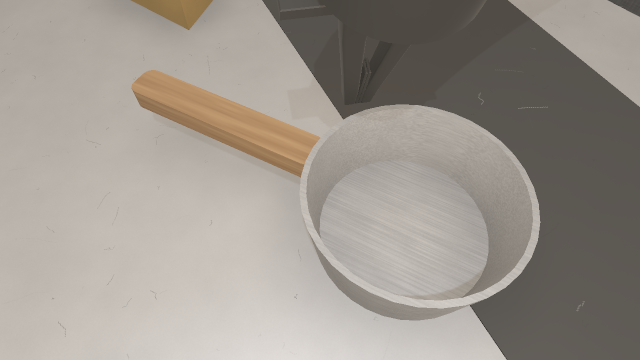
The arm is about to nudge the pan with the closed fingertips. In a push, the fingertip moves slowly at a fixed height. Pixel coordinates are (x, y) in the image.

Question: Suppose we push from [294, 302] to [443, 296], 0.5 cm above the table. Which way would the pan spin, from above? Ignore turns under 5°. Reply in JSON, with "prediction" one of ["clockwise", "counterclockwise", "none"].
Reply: {"prediction": "counterclockwise"}
